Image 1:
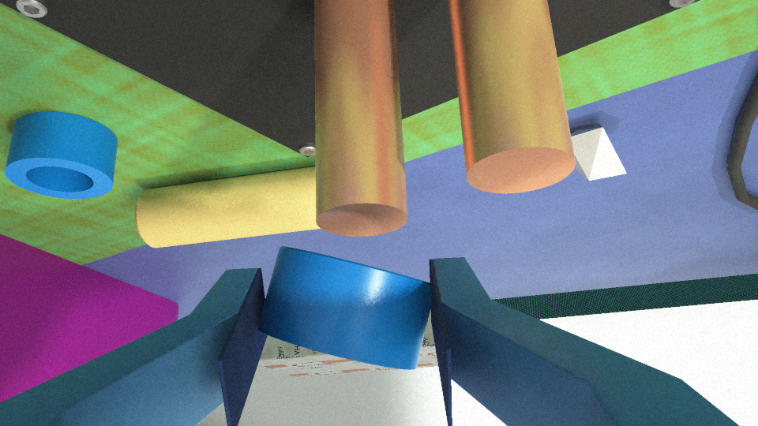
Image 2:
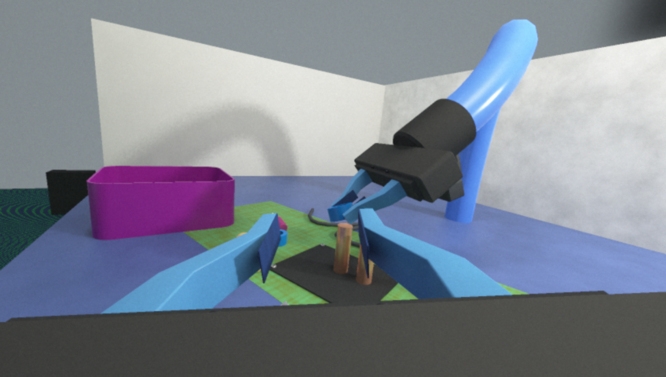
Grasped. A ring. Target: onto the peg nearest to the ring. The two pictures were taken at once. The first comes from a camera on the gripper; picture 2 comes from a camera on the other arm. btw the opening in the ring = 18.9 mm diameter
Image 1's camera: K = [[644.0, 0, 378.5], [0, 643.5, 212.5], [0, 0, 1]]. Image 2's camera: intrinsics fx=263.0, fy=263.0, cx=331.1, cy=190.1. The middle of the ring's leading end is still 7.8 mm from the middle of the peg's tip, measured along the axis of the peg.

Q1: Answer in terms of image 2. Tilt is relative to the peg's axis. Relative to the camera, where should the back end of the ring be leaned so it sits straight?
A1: Toward the camera
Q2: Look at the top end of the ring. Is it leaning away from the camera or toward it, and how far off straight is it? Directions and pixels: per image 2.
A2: Away from the camera, 10.8 degrees
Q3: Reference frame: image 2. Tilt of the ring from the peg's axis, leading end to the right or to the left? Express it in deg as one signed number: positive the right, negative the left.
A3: 19.2
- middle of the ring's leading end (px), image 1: (358, 266)
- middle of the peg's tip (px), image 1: (362, 221)
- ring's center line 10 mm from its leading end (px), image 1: (344, 318)
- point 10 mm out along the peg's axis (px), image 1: (364, 272)
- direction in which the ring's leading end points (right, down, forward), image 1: [0.24, -0.96, 0.12]
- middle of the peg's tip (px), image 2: (345, 225)
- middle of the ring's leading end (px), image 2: (342, 218)
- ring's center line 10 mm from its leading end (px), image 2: (340, 210)
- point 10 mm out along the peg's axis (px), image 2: (346, 217)
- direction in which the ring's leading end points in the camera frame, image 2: [0.23, 0.97, 0.00]
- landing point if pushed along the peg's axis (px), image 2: (342, 225)
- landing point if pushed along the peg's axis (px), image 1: (356, 227)
